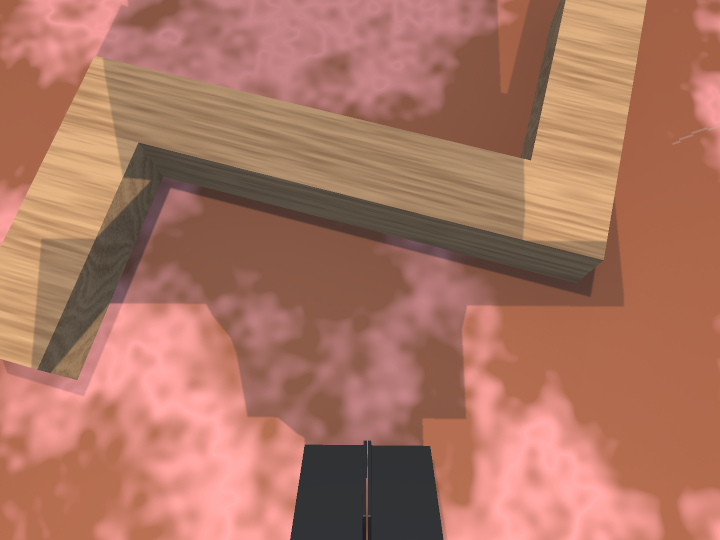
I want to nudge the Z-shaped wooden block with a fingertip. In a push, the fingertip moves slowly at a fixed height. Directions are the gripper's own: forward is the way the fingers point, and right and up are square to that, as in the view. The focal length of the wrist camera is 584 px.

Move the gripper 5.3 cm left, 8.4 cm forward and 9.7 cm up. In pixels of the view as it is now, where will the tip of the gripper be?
(192, 11)

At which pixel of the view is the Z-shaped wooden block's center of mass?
(334, 169)

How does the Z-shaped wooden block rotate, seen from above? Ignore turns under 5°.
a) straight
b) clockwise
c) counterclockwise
b

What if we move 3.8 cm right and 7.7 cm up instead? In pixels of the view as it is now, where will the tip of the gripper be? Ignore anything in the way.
(581, 129)

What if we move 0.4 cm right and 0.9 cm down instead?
(383, 493)

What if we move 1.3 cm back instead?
(367, 509)

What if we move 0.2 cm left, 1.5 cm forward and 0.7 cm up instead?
(358, 400)

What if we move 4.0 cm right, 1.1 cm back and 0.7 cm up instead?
(558, 477)
